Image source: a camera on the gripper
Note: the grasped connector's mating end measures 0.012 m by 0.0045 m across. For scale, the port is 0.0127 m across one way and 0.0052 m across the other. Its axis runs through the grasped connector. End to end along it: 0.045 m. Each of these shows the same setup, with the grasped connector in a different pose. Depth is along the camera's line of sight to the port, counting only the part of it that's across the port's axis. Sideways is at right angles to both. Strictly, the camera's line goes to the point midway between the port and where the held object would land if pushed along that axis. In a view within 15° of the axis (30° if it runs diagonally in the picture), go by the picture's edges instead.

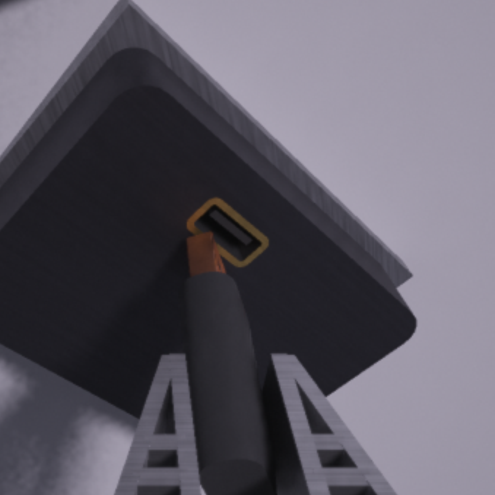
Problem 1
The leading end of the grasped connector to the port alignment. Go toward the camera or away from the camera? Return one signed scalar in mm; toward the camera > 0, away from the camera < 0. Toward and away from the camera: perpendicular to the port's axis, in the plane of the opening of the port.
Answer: 3.1
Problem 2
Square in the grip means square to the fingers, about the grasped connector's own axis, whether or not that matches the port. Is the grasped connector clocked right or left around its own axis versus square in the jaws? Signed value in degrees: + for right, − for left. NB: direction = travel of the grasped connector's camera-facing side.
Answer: -20
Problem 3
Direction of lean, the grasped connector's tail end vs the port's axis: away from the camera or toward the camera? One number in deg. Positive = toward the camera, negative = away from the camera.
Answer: -4
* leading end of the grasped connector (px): (207, 259)
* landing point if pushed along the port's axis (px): (206, 256)
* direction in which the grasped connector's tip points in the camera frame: [0.00, -0.73, 0.69]

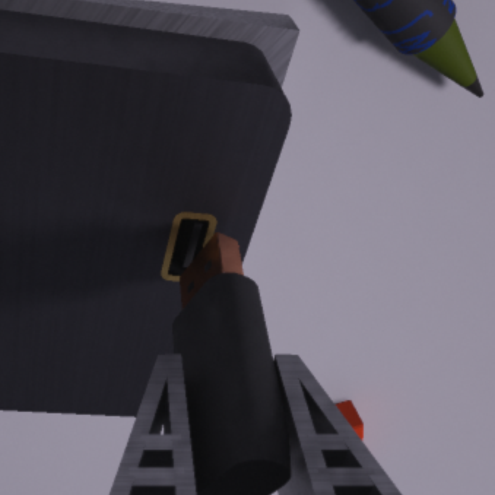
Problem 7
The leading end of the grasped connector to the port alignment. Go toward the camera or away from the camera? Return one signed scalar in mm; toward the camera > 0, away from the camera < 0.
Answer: 1.1
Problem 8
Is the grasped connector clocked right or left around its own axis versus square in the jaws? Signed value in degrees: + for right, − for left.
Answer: 28
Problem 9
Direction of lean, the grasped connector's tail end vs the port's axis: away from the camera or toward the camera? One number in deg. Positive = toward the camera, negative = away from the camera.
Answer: -2
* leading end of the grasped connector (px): (207, 259)
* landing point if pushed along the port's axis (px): (205, 249)
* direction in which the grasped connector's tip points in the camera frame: [0.00, -0.73, 0.69]

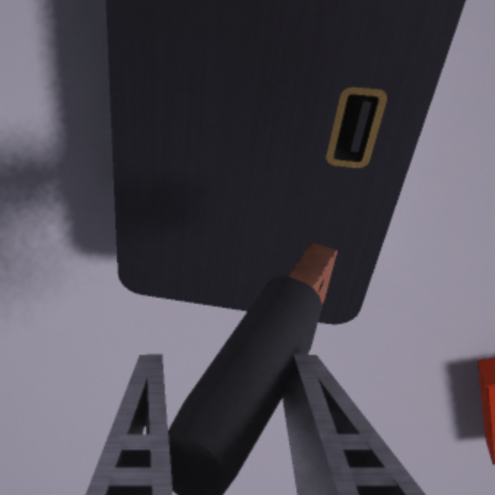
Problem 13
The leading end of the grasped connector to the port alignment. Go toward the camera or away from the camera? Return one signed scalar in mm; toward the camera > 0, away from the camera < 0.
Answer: 14.1
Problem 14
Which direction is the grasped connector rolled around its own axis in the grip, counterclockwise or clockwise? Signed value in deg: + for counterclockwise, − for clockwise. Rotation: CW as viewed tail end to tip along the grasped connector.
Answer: 2
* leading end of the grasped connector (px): (317, 272)
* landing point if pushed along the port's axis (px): (323, 197)
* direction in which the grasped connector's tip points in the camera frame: [0.54, -0.63, 0.56]

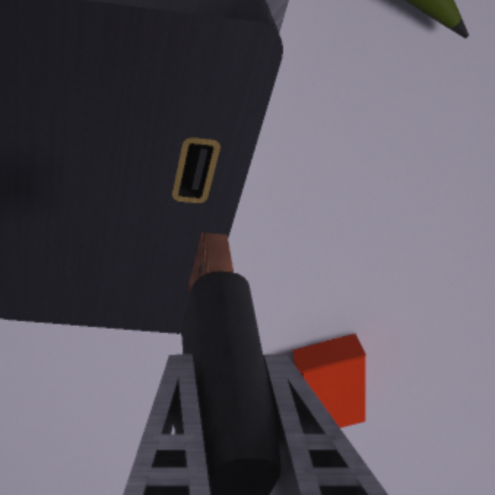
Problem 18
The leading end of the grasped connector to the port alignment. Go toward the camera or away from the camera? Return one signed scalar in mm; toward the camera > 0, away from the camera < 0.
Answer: 0.0
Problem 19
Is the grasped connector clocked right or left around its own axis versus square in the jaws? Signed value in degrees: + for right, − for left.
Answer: 7
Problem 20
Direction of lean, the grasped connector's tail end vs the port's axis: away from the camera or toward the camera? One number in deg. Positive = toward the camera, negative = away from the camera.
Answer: 0
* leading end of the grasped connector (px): (207, 259)
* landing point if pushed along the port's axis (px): (195, 171)
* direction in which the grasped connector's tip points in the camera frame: [0.00, -0.72, 0.69]
